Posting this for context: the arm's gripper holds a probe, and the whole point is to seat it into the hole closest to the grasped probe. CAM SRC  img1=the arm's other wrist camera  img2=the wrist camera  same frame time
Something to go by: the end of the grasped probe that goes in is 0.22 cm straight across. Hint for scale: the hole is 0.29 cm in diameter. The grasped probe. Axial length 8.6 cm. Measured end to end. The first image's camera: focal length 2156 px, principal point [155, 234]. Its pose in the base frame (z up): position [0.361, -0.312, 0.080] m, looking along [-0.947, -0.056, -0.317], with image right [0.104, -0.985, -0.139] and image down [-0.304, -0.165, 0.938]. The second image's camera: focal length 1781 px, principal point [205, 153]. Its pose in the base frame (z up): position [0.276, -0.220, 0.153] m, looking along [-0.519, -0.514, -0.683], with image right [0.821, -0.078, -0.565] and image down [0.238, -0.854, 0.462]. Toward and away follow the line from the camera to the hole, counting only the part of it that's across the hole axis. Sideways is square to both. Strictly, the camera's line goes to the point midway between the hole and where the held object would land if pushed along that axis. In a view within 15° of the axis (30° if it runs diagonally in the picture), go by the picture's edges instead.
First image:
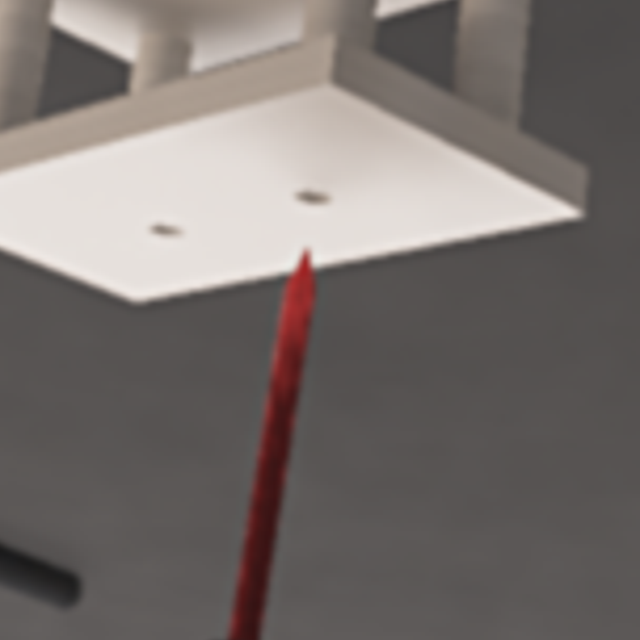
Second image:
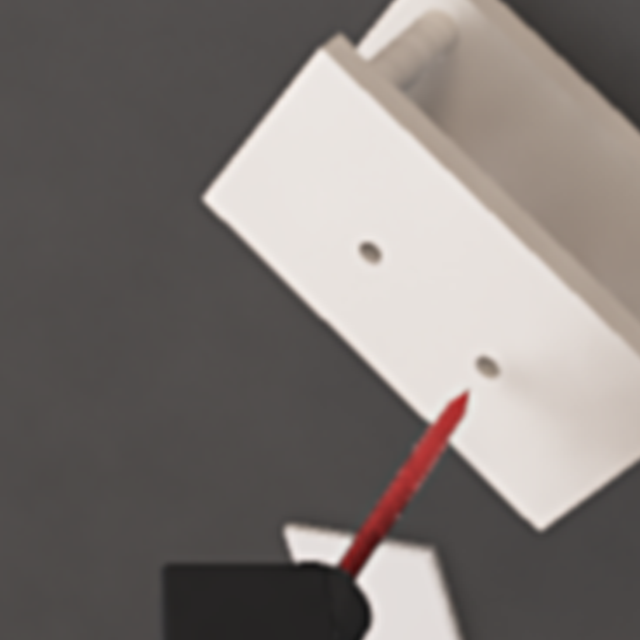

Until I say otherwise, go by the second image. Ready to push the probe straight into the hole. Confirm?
No. Swing the probe's rear end 3.8° to the left and 5.2° further from the camera, pivoting on its tip. Then guide it straight in.
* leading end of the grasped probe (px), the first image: [307, 247]
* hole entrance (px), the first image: [312, 198]
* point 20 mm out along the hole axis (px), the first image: [280, 458]
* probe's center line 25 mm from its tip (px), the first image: [255, 572]
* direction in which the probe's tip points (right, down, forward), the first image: [0.17, -0.89, 0.41]
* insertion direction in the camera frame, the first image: [0.14, -0.94, 0.32]
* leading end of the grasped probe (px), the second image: [469, 390]
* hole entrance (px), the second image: [487, 367]
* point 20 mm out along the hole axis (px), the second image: [388, 486]
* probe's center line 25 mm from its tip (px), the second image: [364, 546]
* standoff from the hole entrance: 3.9 mm
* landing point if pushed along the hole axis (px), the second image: [487, 368]
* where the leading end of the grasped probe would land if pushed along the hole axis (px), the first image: [313, 198]

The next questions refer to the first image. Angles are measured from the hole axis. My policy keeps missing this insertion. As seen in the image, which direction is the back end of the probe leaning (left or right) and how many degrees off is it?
Left, 1.8 degrees
